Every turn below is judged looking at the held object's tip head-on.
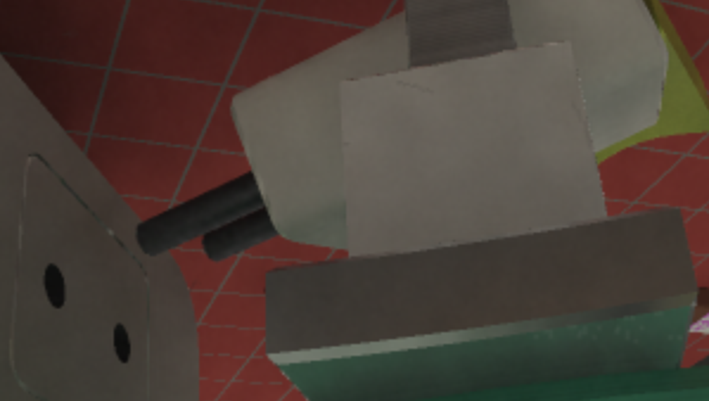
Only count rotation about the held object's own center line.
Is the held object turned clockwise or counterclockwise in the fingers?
Clockwise
